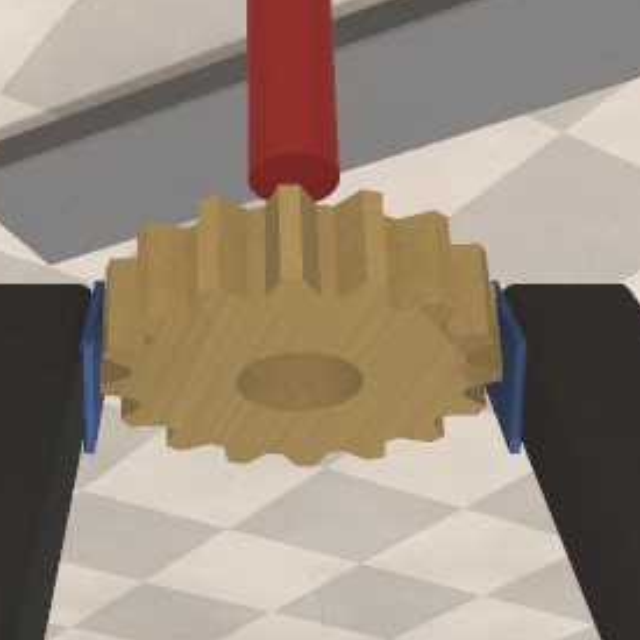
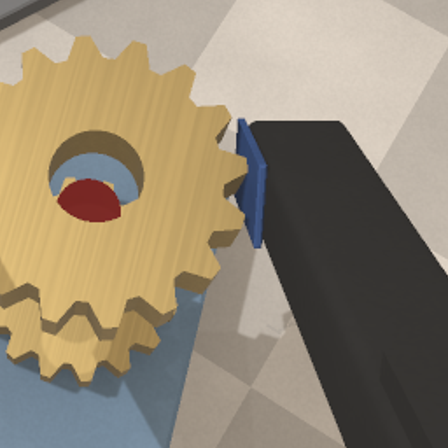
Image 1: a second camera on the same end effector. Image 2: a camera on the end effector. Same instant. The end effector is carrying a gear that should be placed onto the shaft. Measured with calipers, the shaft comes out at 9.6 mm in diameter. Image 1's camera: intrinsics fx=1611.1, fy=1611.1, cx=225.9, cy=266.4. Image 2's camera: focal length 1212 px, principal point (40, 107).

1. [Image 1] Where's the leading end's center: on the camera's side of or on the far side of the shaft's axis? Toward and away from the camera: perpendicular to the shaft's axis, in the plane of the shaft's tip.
Camera's side
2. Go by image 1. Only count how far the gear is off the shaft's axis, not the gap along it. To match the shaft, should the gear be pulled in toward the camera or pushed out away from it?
Pushed out
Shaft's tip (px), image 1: (293, 180)
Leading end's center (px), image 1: (297, 295)
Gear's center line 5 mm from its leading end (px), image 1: (298, 339)
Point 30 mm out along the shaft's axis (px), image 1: (301, 436)
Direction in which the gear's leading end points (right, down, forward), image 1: [0.00, -0.85, 0.52]
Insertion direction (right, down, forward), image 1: [0.00, -0.84, 0.54]
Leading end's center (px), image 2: (93, 196)
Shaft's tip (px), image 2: (88, 210)
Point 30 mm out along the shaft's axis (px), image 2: (97, 152)
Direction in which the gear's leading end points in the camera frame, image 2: [0.00, 0.34, 0.94]
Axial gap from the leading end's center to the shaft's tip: 0.0154 m
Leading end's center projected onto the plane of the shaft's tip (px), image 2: (88, 222)
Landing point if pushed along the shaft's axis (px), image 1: (293, 169)
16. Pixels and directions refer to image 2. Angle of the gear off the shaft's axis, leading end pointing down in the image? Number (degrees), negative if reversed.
1.2
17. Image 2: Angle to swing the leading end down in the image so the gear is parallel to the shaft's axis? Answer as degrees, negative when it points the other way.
-1.2
